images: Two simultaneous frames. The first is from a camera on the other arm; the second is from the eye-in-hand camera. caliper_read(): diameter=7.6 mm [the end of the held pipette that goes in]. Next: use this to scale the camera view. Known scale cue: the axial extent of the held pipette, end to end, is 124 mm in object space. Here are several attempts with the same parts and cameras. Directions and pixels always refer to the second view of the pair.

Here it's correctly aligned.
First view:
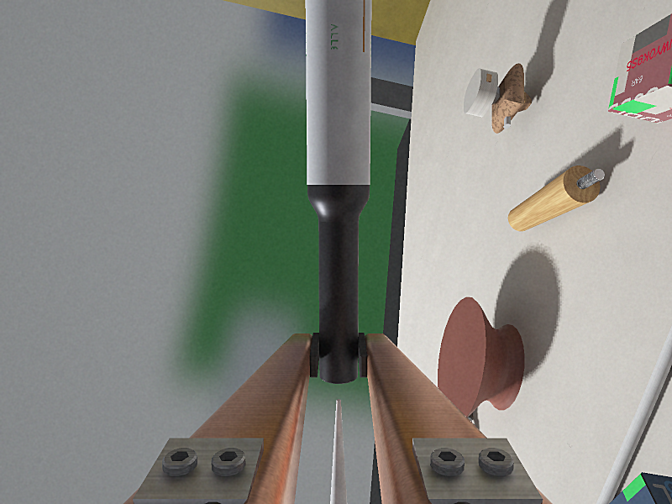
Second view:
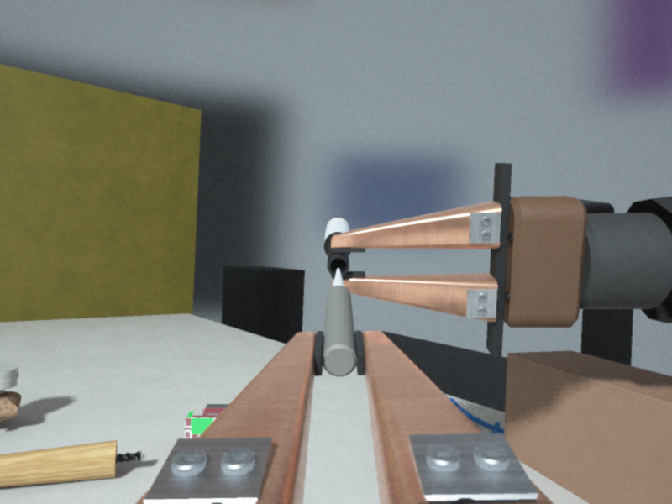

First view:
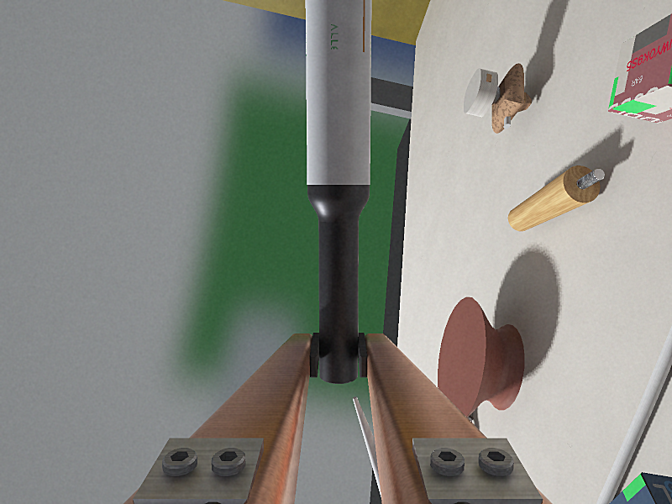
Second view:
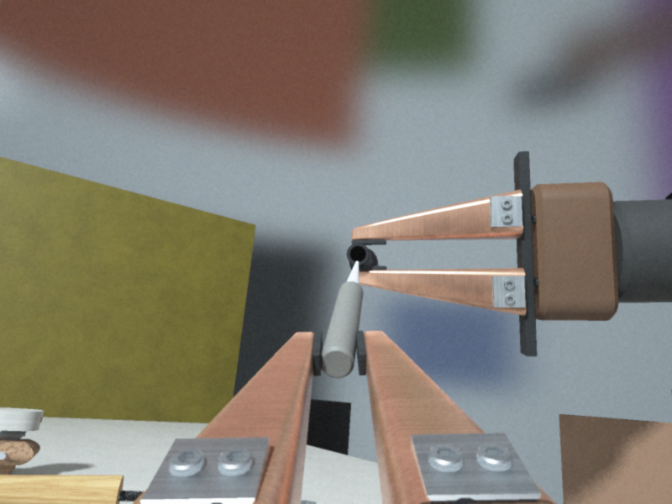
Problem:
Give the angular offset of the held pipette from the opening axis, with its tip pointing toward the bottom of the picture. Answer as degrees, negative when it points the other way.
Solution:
-18.8
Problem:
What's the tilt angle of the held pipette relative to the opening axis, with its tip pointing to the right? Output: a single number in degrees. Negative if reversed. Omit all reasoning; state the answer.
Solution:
-0.4
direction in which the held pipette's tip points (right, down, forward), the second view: [0.09, -0.23, 0.97]
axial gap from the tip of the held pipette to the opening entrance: 0.008 m

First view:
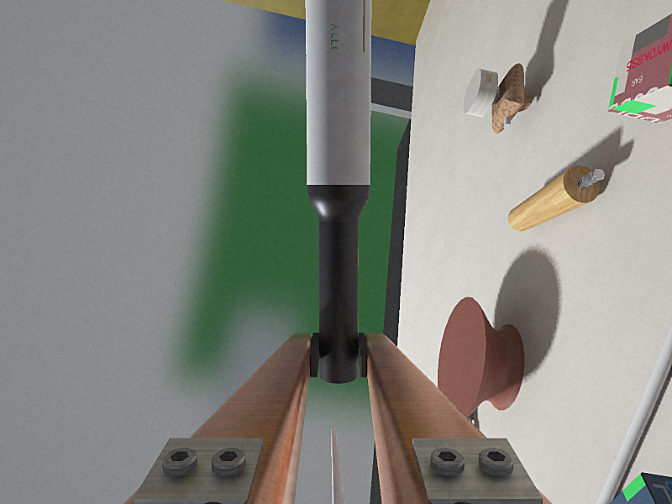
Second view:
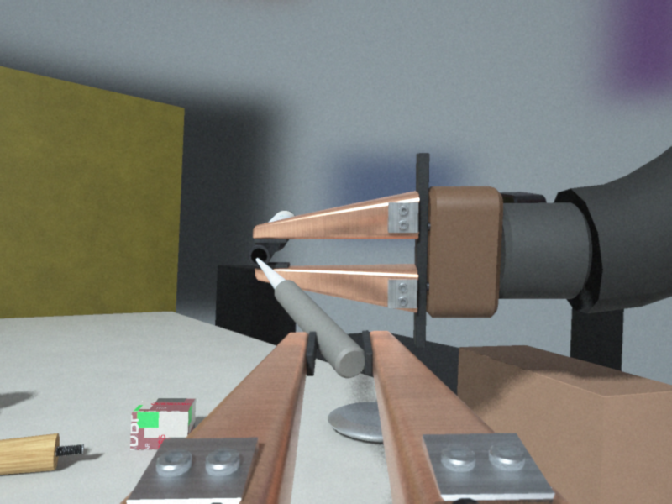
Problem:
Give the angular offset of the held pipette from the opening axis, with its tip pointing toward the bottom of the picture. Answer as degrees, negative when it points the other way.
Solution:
-4.1
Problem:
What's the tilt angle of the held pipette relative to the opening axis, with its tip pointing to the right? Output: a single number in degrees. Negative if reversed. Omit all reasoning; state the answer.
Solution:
-22.7
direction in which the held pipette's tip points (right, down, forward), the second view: [-0.39, -0.25, 0.89]
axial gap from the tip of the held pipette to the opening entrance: 0.018 m

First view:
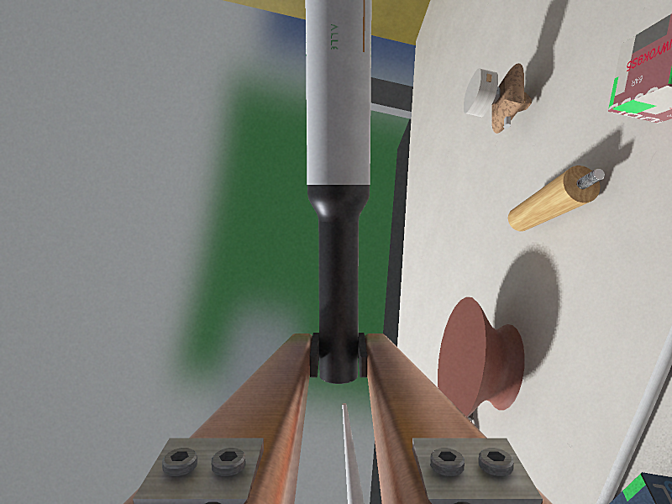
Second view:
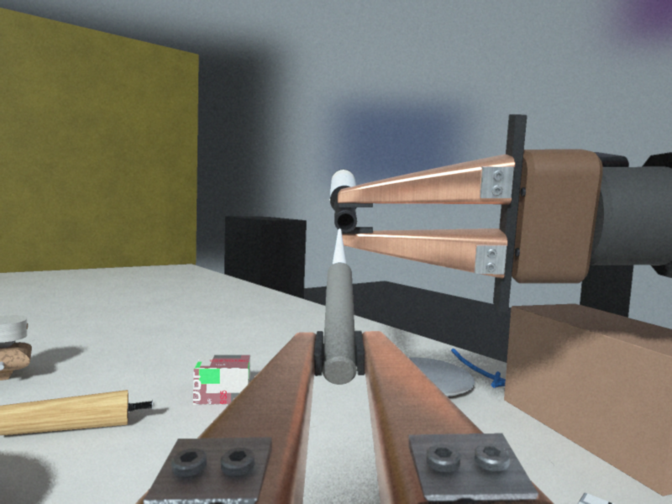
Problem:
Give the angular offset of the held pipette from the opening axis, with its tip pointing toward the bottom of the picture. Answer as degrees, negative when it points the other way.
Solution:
-6.4
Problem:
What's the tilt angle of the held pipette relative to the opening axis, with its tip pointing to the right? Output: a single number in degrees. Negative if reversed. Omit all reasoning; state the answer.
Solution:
0.2
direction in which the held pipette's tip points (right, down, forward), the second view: [0.00, -0.40, 0.92]
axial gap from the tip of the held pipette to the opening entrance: 0.012 m

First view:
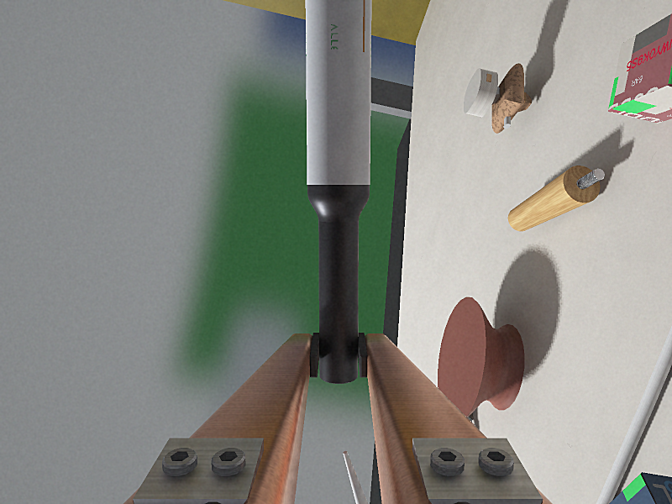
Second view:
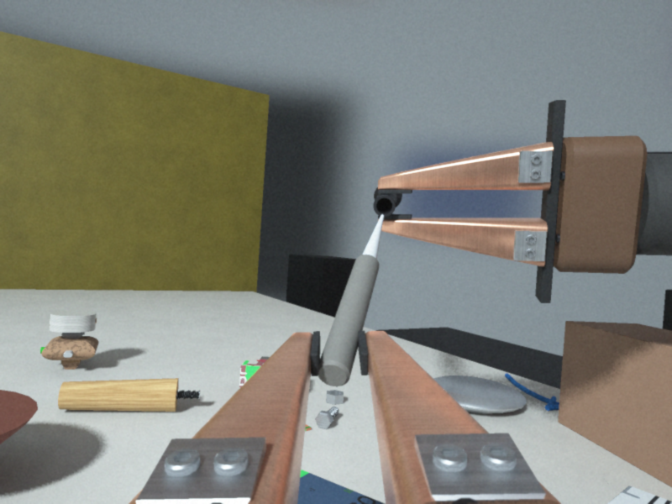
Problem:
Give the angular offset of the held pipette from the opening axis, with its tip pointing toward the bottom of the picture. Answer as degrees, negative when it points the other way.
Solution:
-16.4
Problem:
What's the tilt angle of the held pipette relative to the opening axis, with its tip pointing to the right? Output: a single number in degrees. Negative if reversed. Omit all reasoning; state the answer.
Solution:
4.5
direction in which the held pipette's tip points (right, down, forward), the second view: [0.20, -0.47, 0.86]
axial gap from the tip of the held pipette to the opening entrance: 0.028 m

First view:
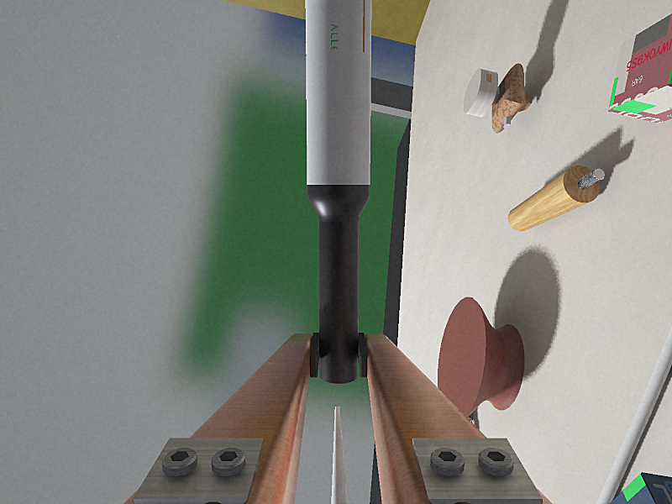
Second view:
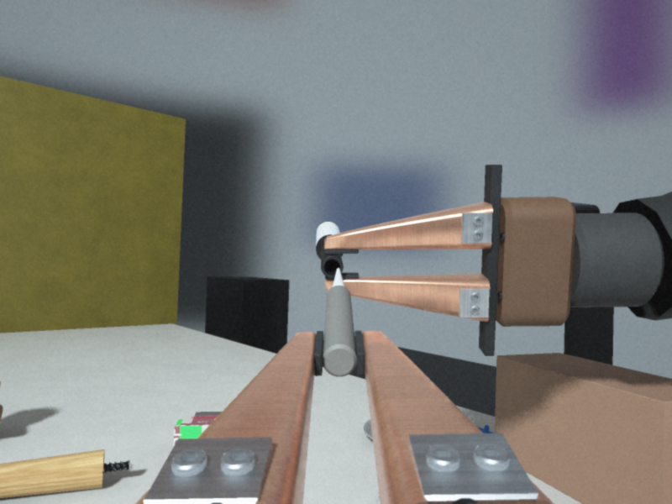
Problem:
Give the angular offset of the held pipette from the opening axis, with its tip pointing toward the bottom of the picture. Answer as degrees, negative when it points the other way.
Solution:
-1.2
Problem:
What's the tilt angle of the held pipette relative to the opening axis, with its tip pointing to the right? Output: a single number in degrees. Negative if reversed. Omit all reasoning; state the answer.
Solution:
2.0
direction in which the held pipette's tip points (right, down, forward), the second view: [0.00, -0.20, 0.98]
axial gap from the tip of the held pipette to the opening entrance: 0.009 m
